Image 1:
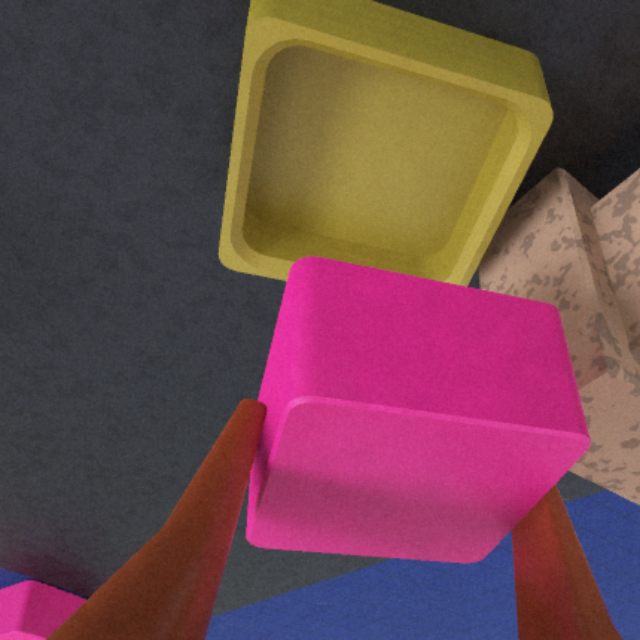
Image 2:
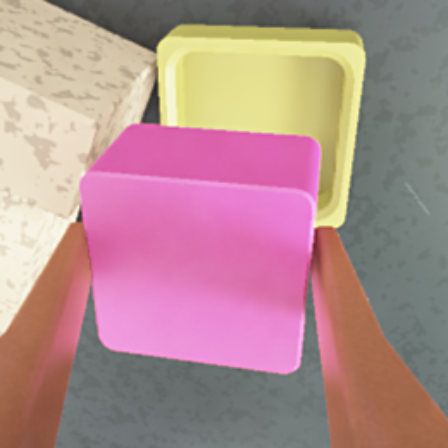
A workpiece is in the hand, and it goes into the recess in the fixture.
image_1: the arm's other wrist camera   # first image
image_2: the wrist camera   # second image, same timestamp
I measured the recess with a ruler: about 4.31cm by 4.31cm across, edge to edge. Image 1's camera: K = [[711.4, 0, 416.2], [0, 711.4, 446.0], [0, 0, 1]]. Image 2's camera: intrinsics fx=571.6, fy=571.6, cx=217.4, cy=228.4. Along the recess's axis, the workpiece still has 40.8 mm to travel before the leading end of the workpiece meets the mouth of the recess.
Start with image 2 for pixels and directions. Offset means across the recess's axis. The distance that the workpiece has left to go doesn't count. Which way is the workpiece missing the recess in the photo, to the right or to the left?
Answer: It's missing it to the left.
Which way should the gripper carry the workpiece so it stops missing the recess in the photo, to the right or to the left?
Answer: It should carry it to the right.
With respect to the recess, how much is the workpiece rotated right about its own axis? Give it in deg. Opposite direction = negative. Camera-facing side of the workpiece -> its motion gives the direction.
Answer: 0
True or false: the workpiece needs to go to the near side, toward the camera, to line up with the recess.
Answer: True
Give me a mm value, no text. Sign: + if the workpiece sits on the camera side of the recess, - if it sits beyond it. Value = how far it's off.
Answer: -1.2
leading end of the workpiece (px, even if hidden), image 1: (396,368)
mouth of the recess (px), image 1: (372,193)
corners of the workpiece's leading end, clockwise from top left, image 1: (297,252), (562,306), (464,448), (255,421)
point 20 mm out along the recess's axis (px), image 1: (374,270)
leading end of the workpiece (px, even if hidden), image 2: (218,216)
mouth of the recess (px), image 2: (255,139)
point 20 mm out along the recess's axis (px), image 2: (246,171)
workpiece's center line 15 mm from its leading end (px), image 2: (203,257)
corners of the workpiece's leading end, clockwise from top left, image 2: (124,123), (319,137), (302,298), (137,279)
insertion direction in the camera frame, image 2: [0.17, -0.51, 0.84]
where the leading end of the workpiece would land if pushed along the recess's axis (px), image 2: (244,140)
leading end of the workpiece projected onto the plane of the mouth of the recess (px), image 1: (388,195)
